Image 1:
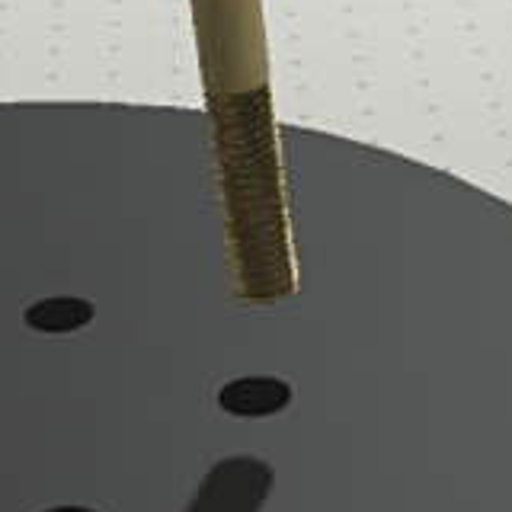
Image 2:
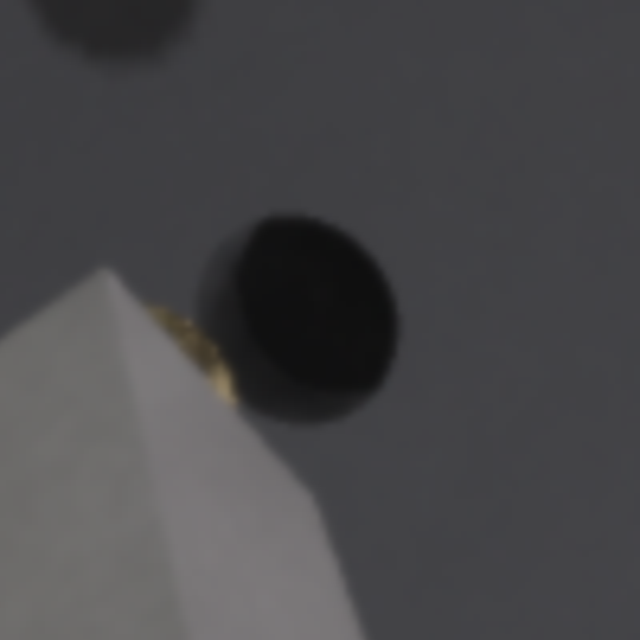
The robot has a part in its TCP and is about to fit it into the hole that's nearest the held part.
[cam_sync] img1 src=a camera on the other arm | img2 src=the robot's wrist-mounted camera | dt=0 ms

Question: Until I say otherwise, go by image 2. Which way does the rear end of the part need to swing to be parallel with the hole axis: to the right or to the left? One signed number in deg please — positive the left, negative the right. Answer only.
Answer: 4
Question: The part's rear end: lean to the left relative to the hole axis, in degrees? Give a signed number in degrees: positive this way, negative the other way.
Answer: -4
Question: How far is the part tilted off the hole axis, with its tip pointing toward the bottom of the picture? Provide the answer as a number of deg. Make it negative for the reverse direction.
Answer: 1
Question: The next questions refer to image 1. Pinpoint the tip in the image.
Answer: [265, 288]
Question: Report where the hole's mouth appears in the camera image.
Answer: [254, 396]
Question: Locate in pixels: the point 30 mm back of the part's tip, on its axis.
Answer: [232, 51]
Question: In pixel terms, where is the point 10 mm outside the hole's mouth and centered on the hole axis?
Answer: [250, 326]
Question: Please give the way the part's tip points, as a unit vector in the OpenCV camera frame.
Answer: [0.10, 0.82, 0.56]
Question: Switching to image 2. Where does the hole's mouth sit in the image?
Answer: [296, 319]
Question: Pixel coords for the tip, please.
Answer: [141, 397]
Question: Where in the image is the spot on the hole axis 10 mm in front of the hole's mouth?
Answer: [232, 363]
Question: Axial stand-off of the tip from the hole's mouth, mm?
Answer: 15.6 mm
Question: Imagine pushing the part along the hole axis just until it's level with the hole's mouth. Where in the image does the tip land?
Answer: [246, 327]
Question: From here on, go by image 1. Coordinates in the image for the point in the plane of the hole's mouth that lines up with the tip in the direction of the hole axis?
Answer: [272, 399]
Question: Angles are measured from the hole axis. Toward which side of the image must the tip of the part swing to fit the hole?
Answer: Left
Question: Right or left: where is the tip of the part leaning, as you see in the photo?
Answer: right
